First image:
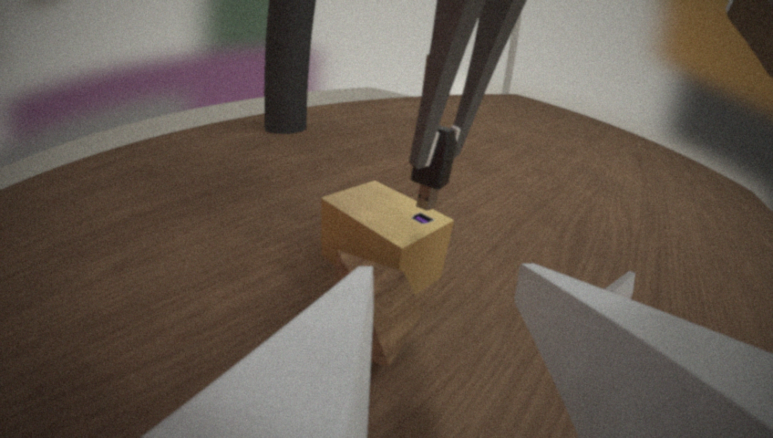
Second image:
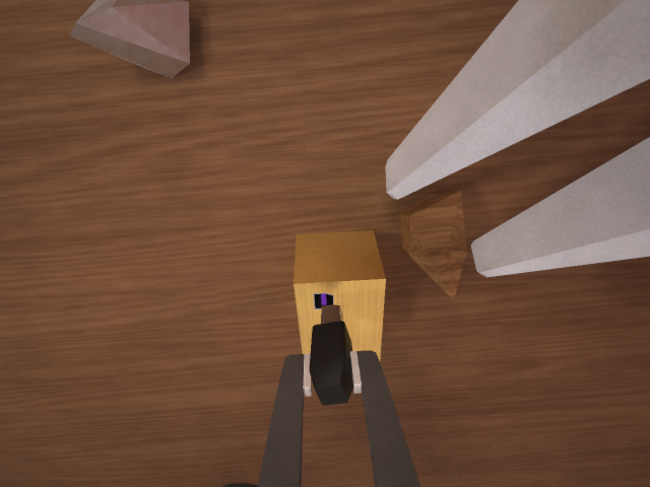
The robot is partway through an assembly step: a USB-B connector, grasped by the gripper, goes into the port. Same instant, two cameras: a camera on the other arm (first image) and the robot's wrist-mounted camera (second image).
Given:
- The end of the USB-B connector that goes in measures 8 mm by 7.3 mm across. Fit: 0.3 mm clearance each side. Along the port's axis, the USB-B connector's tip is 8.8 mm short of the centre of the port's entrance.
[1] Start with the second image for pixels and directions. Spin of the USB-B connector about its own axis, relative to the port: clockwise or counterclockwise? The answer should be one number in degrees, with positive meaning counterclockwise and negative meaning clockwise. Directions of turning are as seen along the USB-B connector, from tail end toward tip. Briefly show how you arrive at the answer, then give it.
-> Across its tip, its midline runs from (324, 312) to (341, 309)
Matched to the port, that would run from (323, 311) to (341, 311)
So it's rolled about 13° counterclockwise
Final answer: 13

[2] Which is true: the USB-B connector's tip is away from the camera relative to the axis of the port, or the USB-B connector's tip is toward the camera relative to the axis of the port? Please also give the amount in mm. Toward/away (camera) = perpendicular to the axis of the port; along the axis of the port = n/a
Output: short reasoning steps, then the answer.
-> The second image: tip at (332, 311), port at (323, 301)
The first image: tip at (424, 206), port at (422, 218)
Let g be the gap along the axis, d the offset away from the second image's camera, and s the offset to the right in the second image
s ≈ 3.5 mm
In the second image it looks 4.3 mm out along the axis: 0.7 g + 0.71 d - 0.01 s = 4.3
In the first image it looks 0.2 mm across the axis (right is positive): -0.83 d - 0.56 s = 0.2
Solving: g = 8.8 mm, d = -2.6 mm
Final answer: 2.6 mm toward

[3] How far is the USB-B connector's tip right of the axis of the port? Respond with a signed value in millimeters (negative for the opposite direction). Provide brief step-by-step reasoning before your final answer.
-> Tip at (332, 311), port at (323, 301)
Gap along the axis ≈ 8.8 mm
Pushed straight in, it lands at (331, 296)
Its miss has a component of 8.2 px right
Scale that way ≈ 2.33 px/mm
Offset = 8.2 / 2.33 = 3.5 mm
Final answer: 3.5

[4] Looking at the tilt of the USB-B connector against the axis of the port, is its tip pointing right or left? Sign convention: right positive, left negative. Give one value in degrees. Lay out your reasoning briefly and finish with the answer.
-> Tip at (332, 311)
30 mm back along its center line: (331, 376)
If it were straight, that would be at (337, 376)
The difference has a component of 5.6 px left
At about 2.94 px/mm, that's 5.6 / 2.94 = 1.9 mm
Its tail end leans asin(1.9 / 30) = 4° that way, so its tip points right
Final answer: 4
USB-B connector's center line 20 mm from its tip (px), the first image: (432, 165)
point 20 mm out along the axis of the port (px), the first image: (428, 180)
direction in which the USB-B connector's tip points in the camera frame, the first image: [-0.14, 0.88, 0.46]
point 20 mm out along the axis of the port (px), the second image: (325, 337)
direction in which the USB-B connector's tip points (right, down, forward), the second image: [0.03, -0.58, 0.81]
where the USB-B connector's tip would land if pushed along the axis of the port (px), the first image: (421, 223)

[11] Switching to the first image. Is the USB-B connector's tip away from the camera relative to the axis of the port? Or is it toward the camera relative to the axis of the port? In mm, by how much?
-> 4.4 mm toward

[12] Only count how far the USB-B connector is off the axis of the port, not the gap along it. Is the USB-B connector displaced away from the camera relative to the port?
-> No

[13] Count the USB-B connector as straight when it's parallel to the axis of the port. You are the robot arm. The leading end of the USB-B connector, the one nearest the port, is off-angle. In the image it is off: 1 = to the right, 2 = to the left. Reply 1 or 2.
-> 2
